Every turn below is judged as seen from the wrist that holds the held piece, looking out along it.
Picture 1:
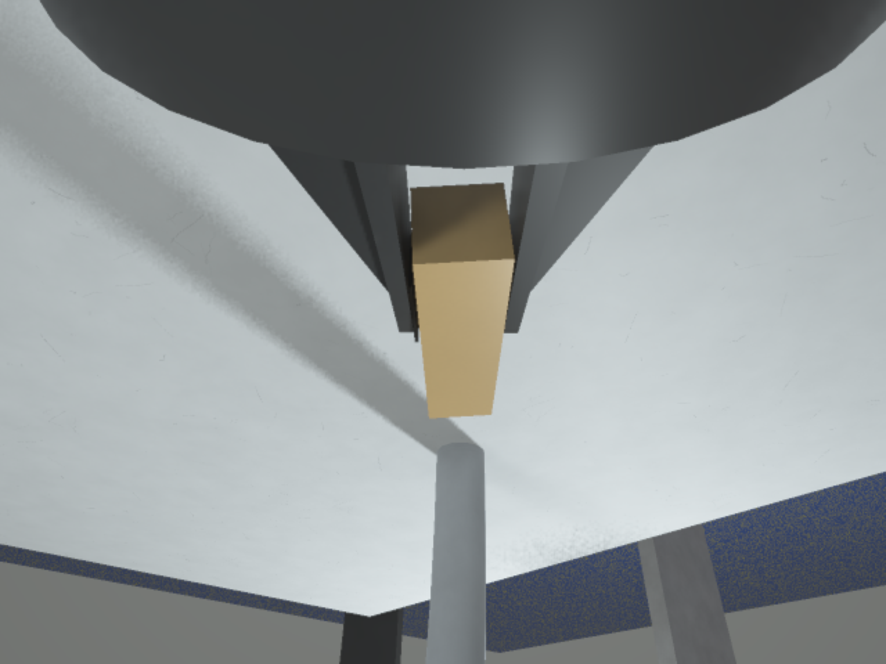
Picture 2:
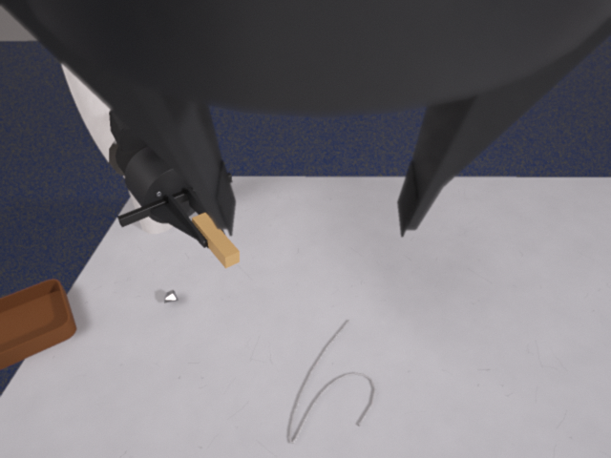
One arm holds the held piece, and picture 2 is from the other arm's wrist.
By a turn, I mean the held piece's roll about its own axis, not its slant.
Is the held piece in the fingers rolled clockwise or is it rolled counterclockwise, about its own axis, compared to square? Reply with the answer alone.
counterclockwise

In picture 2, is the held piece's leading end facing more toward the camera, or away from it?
toward
